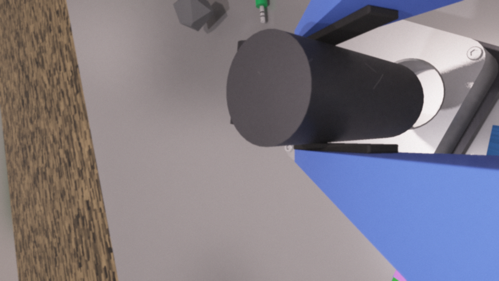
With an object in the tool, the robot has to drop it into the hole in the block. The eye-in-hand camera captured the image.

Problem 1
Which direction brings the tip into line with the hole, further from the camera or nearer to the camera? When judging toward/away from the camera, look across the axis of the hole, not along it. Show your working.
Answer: Tip at (384, 100), hole at (405, 94)
Gap along the axis ≈ 47.1 mm
Pushed straight in, it lands at (425, 108)
Its miss has a component of 22.9 px nearer to the camera
Scale that way ≈ 2.08 px/mm
Offset = 22.9 / 2.08 = 11.0 mm
So: Further
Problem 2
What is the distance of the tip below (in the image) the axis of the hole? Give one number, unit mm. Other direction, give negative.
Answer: 4.6
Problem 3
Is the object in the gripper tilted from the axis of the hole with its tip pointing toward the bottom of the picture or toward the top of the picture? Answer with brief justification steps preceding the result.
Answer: Tip at (384, 100)
50 mm back along its center line: (305, 92)
If it were straight, that would be at (310, 86)
The difference has a component of 7.7 px toward the bottom of the picture
At about 3.63 px/mm, that's 7.7 / 3.63 = 2.1 mm
Its tail end leans asin(2.1 / 50) = 2° that way, so its tip points toward the top of the picture
So: Up
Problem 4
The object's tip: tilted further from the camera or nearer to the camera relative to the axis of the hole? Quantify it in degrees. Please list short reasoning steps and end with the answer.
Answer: Tip at (384, 100)
50 mm back along its center line: (305, 92)
If it were straight, that would be at (310, 86)
The difference has a component of 3.0 px further from the camera
At about 2.93 px/mm, that's 3.0 / 2.93 = 1.0 mm
Its tail end leans asin(1.0 / 50) = 1° that way, so its tip points nearer to the camera
So: Nearer, 1°
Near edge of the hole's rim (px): (441, 102)
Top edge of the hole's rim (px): (416, 60)
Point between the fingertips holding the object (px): (305, 97)
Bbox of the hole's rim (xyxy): [373, 60, 442, 128]
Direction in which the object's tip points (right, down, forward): [0.71, -0.03, 0.70]
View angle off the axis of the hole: 21°
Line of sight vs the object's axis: 25°
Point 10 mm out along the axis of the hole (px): (397, 92)
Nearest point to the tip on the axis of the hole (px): (362, 83)
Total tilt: 3°
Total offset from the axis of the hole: 11.9 mm
